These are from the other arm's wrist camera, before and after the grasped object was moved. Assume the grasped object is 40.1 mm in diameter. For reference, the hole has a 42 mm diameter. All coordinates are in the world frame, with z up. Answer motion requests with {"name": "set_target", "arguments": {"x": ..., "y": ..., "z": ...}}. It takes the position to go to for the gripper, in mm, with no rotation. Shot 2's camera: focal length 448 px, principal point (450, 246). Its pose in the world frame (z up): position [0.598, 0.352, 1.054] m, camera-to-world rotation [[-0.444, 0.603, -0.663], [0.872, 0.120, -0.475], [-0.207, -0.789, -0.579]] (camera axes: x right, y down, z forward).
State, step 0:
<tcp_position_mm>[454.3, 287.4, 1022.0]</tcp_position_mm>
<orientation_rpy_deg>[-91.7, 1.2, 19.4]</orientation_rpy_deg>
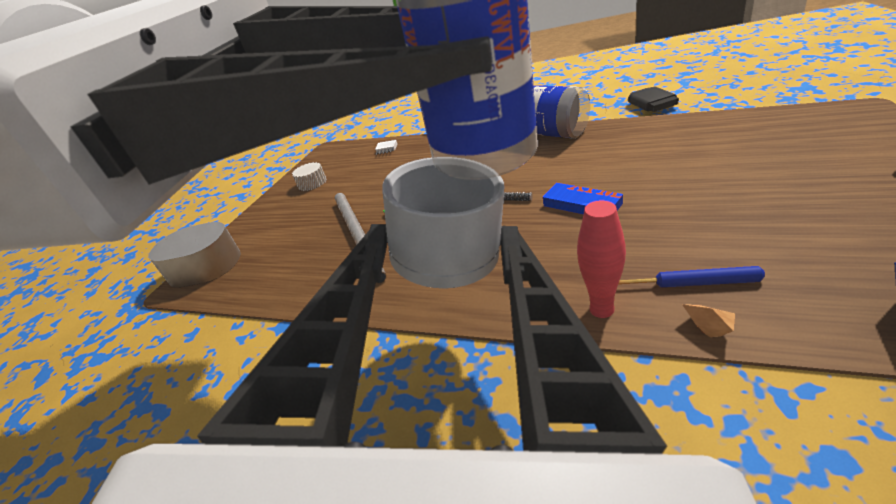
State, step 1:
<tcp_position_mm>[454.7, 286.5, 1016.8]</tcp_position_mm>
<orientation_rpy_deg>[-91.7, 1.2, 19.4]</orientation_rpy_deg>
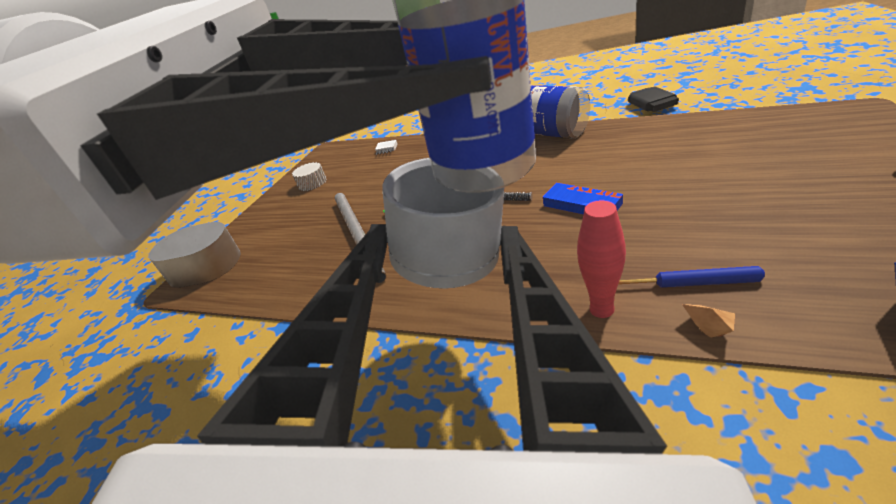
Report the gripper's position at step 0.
[454.3, 287.4, 1022.0]
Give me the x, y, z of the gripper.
[454.7, 286.5, 1016.8]
